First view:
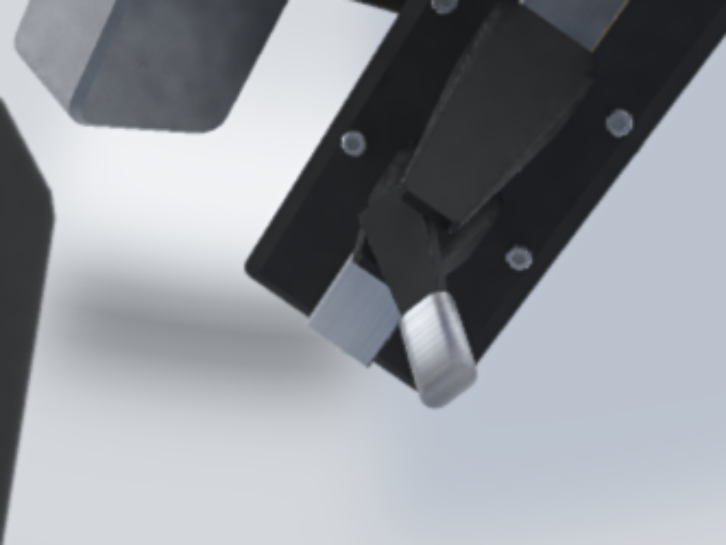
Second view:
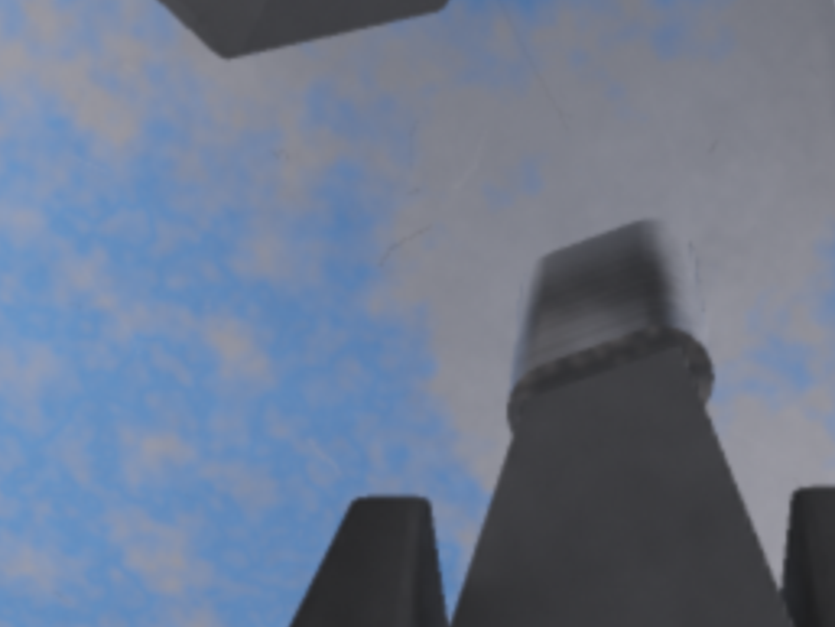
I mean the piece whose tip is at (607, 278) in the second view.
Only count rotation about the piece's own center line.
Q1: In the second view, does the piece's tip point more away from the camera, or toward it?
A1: Away
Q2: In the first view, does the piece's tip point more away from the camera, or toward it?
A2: Toward
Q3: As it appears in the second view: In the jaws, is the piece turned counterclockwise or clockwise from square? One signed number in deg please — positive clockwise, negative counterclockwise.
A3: -19
